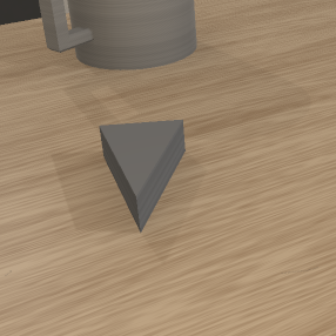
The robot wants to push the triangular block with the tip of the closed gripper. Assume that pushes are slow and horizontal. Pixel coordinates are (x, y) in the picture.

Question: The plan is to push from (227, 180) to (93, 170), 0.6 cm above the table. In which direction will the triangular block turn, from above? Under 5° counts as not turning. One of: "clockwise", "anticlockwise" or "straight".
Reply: clockwise
